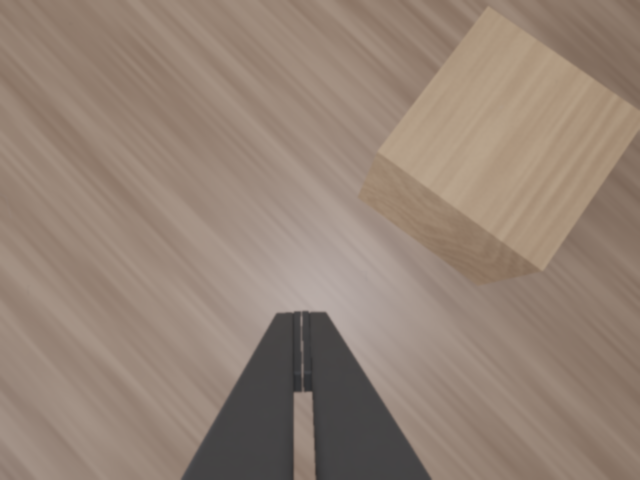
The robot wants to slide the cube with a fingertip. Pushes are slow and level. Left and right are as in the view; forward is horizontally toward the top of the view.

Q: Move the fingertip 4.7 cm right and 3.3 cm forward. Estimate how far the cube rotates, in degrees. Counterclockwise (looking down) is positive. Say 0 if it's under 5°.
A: 13

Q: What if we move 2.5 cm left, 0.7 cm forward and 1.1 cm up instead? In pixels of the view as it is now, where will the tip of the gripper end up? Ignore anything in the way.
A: [211, 294]

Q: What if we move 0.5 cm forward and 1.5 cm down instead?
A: [301, 303]
